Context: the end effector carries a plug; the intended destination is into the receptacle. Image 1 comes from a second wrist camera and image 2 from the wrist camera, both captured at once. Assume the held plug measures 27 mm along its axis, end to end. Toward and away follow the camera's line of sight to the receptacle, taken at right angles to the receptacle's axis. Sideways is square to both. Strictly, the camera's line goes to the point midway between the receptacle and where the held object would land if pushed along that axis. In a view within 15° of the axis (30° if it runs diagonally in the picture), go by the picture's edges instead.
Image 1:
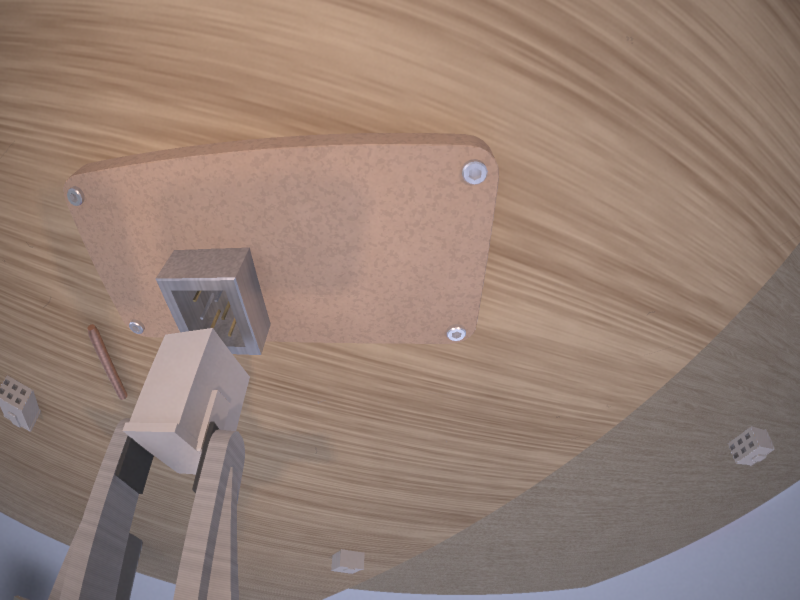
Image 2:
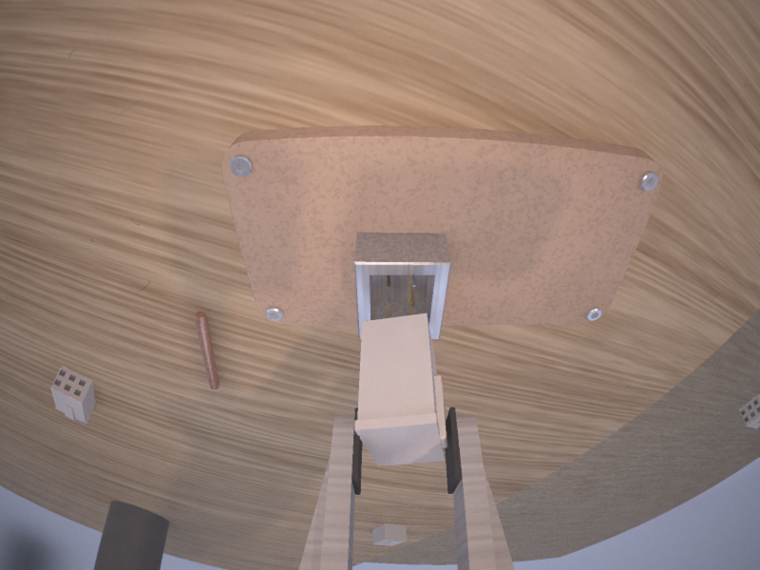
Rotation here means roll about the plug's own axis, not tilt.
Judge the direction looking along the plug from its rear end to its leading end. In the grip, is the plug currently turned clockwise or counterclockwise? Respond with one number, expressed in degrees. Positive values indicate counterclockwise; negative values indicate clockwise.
12
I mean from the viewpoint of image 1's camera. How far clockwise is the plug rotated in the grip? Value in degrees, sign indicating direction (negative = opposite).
-12
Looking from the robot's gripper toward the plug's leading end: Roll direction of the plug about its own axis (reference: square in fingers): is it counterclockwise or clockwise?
Counterclockwise
